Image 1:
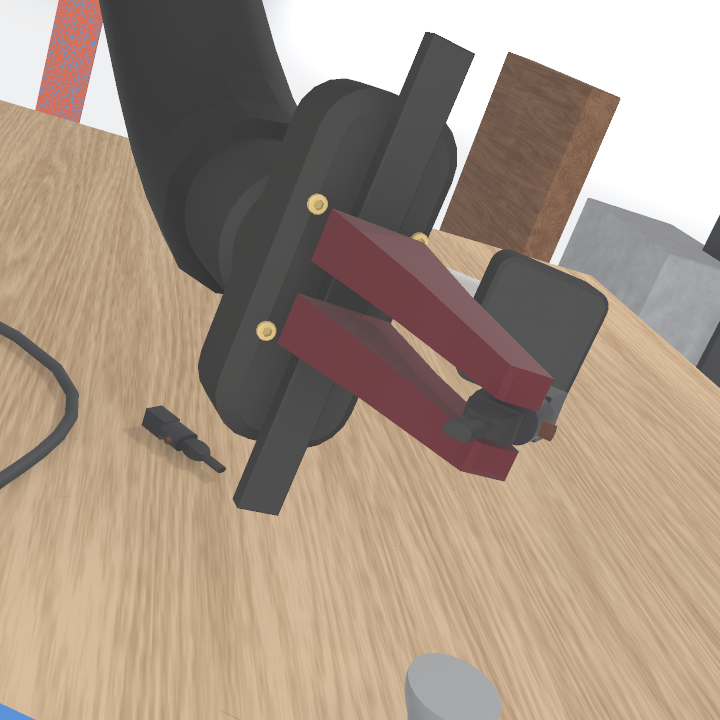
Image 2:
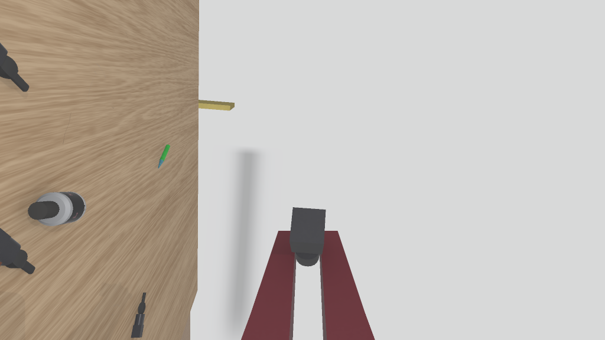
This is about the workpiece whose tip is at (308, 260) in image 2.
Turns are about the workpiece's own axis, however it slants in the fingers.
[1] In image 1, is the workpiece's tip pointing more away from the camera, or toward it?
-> toward
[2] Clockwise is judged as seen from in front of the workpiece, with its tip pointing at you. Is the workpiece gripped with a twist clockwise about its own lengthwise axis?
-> no
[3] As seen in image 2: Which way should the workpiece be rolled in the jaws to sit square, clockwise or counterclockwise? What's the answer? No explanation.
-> counterclockwise
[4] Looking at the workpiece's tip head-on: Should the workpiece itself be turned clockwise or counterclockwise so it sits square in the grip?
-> clockwise
